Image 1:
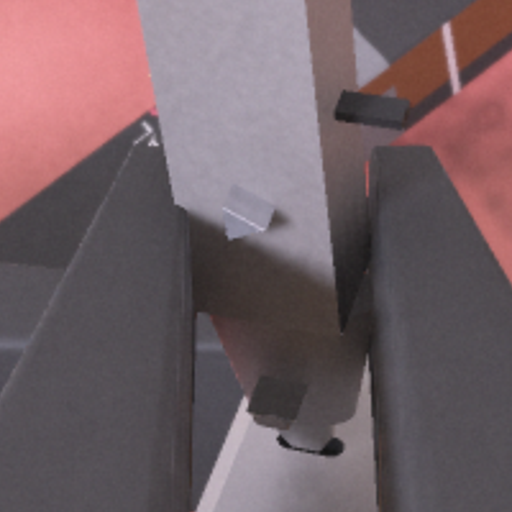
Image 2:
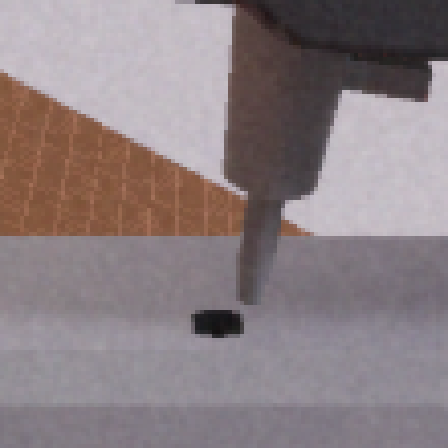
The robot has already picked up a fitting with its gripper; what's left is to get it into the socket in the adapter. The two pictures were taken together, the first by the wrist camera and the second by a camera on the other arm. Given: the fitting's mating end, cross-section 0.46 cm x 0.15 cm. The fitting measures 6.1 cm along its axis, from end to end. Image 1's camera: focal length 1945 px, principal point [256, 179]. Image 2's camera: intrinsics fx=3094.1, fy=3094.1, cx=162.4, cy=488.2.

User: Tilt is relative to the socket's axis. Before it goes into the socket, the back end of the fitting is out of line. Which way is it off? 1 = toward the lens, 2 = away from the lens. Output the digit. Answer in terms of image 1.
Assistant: 1
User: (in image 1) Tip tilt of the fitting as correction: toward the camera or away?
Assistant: As correction, the tip should be tilted 8° toward the camera.
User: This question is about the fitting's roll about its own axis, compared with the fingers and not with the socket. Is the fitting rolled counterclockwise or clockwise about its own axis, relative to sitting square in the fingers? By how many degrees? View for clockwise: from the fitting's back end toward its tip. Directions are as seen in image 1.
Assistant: clockwise, 18°
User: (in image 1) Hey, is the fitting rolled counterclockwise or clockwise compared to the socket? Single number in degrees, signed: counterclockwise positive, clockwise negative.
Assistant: -2
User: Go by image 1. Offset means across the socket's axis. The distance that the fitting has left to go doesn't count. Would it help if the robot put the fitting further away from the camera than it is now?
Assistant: Yes
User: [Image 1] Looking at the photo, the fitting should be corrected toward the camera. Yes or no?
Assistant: No
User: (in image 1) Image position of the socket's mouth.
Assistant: [310, 442]
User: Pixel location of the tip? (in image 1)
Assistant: [306, 444]
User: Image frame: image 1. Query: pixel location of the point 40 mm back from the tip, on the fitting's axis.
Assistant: [253, 52]
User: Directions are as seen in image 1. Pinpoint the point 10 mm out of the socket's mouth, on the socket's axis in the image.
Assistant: [311, 346]
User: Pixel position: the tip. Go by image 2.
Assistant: [249, 297]
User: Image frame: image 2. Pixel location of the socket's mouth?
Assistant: [218, 323]
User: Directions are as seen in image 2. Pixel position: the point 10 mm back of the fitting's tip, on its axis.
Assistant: [288, 61]
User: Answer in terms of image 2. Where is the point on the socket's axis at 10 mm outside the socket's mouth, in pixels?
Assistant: [219, 83]
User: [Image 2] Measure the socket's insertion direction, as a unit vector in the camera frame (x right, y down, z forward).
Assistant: [0.00, 0.96, 0.27]
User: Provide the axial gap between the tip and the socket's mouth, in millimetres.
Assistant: 1.1 mm
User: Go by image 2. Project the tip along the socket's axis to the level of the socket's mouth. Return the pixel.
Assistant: [249, 323]
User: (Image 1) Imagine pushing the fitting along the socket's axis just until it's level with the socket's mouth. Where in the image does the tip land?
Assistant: [306, 454]
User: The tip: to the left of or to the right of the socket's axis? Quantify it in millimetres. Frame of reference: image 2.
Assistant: right, 1.3 mm
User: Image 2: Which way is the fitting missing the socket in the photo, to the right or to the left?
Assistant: It's missing it to the right.
